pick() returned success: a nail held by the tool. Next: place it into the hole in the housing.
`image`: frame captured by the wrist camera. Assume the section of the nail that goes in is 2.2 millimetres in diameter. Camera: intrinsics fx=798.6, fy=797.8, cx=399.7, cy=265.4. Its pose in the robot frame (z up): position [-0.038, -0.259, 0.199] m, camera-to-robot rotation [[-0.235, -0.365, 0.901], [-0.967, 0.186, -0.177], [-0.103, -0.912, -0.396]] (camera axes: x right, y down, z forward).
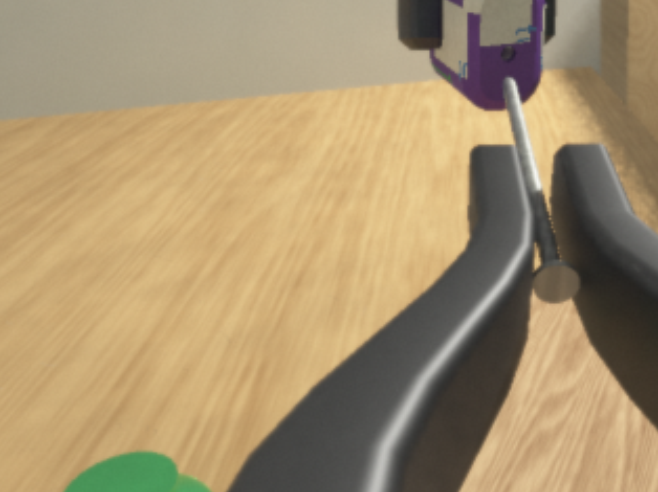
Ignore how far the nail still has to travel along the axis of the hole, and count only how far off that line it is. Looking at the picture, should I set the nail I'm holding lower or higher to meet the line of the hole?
higher
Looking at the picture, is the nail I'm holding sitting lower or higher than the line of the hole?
lower
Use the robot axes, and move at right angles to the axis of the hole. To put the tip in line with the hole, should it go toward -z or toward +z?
+z
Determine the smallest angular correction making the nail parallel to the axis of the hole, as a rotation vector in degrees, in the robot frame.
[-1, 5, 16]
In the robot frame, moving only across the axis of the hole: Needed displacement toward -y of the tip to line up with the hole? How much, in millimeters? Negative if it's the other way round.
1
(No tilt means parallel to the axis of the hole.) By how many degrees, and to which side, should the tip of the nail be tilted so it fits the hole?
15° to the left
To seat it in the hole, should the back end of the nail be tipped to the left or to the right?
right
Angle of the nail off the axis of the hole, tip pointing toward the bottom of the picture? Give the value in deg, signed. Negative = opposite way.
-6
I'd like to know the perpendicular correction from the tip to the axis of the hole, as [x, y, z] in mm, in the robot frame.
[-0.3, -1.0, 3.3]
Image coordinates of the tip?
(506, 77)
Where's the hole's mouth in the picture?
(508, 54)
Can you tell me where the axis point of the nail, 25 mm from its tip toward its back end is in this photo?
(522, 142)
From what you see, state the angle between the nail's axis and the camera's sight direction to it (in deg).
21
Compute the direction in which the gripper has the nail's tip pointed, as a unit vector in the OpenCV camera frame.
[0.03, -0.56, 0.83]
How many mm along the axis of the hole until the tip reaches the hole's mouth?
2 mm
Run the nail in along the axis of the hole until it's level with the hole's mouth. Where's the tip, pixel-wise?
(503, 74)
